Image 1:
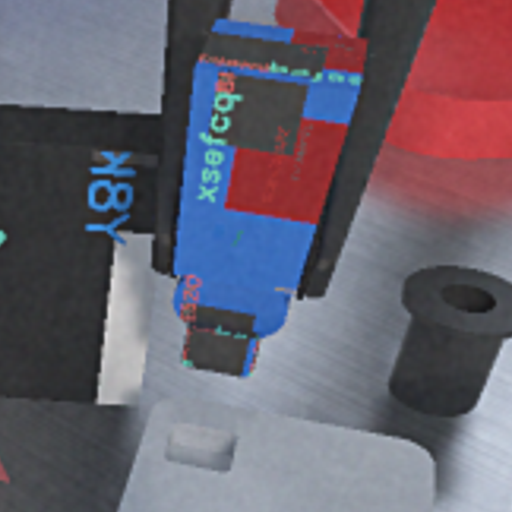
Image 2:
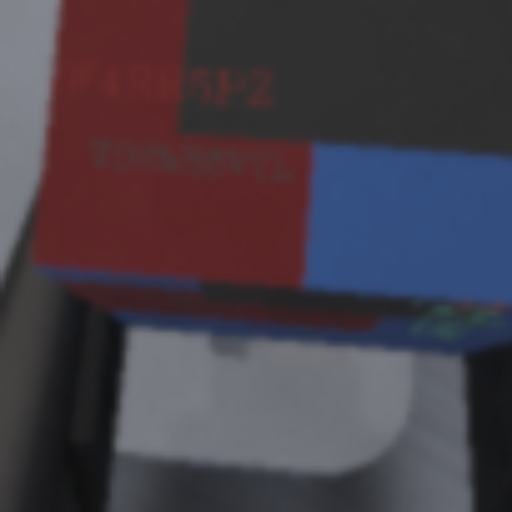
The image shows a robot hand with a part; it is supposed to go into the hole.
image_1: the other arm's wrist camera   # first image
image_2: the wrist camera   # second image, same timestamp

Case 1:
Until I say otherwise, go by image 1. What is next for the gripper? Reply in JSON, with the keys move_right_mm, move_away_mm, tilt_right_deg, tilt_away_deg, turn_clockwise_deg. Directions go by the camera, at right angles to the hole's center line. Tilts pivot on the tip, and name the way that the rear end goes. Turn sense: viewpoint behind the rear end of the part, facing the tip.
{"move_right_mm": 0.0, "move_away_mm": -0.1, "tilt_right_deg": 0, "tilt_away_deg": 0, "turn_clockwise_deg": 0}
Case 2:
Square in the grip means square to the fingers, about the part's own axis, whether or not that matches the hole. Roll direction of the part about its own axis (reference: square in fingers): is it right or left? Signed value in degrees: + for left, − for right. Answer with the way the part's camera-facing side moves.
2
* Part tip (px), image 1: (220, 354)
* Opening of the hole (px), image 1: (201, 446)
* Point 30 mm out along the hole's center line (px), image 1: (225, 332)
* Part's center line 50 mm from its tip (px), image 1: (271, 114)
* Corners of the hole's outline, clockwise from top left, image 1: (174, 421), (238, 434), (229, 473), (162, 460)
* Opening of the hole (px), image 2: (285, 288)
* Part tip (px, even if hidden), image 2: (293, 248)
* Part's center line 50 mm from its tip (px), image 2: (321, 93)
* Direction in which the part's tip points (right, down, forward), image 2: [0.11, 0.19, 0.98]
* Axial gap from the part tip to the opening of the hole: 24.6 mm
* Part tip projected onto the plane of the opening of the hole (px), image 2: (285, 289)
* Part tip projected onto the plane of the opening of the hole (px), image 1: (201, 446)
